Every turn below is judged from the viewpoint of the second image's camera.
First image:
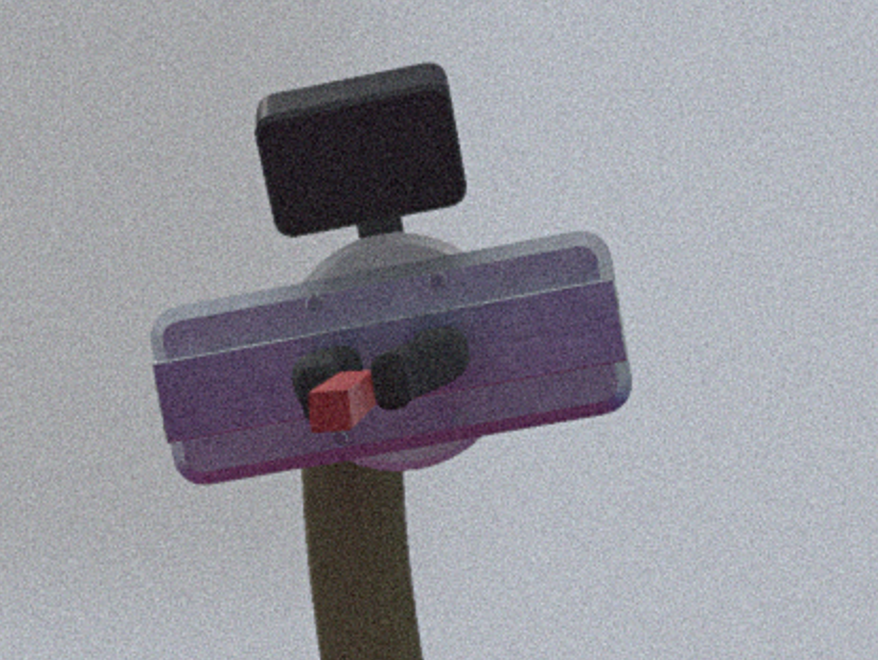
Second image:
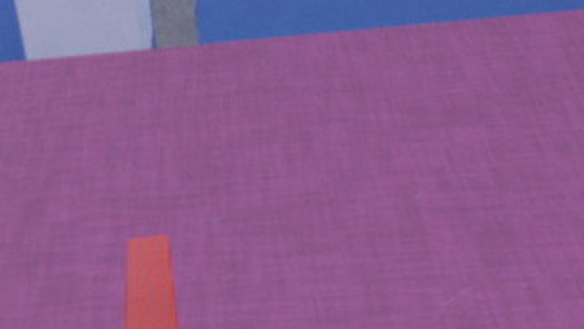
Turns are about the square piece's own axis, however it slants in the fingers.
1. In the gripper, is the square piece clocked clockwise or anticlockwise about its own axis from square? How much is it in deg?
7° anticlockwise

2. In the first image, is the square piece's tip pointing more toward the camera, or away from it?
toward
